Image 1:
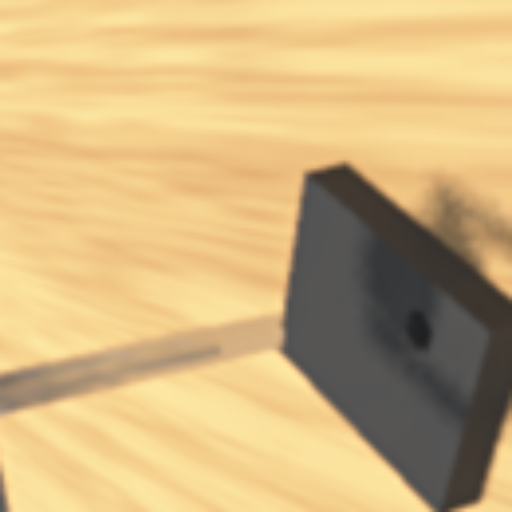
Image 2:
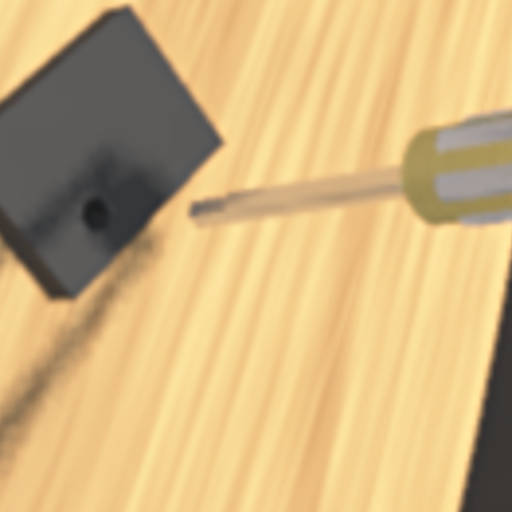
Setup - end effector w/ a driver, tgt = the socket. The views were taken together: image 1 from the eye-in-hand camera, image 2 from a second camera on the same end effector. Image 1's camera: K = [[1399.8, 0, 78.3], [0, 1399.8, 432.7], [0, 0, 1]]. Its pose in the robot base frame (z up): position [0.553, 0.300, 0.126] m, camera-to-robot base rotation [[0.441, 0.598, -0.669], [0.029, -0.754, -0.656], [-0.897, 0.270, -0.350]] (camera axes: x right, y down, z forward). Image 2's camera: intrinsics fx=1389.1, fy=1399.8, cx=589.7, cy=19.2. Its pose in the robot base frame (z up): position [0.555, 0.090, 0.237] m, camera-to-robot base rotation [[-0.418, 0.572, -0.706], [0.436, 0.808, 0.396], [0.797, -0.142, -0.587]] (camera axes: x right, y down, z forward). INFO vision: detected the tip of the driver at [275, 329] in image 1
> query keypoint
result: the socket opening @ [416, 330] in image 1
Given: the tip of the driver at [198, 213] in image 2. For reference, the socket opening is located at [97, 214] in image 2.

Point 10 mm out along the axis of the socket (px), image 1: [358, 348]
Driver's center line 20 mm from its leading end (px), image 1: [143, 360]
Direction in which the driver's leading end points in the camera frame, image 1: [0.92, -0.23, 0.31]
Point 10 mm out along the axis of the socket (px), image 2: [129, 210]
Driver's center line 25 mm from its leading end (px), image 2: [297, 197]
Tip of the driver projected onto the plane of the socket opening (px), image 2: [123, 220]
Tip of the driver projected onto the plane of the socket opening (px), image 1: [408, 291]

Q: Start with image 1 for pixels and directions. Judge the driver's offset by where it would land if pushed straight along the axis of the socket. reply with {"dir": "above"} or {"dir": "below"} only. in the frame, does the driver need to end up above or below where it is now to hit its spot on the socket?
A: {"dir": "below"}

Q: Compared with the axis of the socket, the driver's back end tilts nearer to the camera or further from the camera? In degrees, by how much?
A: 3° further

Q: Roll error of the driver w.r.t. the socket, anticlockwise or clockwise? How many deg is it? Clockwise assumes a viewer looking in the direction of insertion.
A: Unclear from this view: somewhere between 15° clockwise and 15° anticlockwise. A closer look or another angle would help.

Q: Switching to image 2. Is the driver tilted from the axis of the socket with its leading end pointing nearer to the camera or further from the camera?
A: Nearer

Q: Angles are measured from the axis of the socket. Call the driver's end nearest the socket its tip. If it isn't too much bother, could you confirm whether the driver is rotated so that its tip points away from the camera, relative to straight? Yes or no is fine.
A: No

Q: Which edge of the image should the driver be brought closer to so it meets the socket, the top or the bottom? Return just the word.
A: top

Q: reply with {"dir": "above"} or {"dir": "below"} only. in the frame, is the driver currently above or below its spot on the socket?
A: {"dir": "below"}
